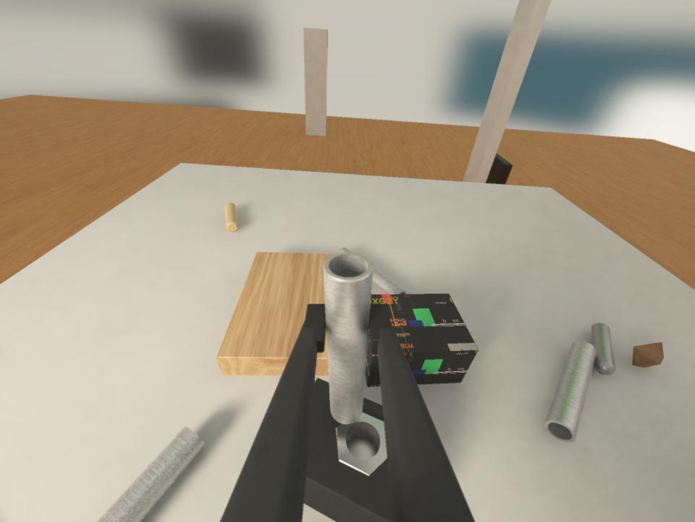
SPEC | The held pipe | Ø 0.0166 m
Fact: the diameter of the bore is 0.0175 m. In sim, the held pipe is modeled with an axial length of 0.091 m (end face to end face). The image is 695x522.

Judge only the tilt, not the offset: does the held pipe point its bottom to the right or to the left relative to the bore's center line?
Right

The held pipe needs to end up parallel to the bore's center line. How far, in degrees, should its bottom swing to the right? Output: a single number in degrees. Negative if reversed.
-3

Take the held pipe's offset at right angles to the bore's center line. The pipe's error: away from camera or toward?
Away from the camera.

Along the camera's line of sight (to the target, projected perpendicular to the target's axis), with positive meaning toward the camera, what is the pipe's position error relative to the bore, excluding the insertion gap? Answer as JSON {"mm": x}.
{"mm": -9.4}

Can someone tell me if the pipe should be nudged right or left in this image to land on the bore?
It should be nudged right.

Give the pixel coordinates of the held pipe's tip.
(346, 407)

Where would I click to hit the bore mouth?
(363, 439)

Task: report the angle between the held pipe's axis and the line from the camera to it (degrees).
28

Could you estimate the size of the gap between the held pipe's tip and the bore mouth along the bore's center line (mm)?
9.3

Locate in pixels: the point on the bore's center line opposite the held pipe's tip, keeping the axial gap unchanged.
(364, 431)

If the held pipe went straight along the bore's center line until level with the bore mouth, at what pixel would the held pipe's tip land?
(345, 416)

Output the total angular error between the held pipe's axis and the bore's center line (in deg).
3

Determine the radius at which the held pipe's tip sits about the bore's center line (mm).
14.4
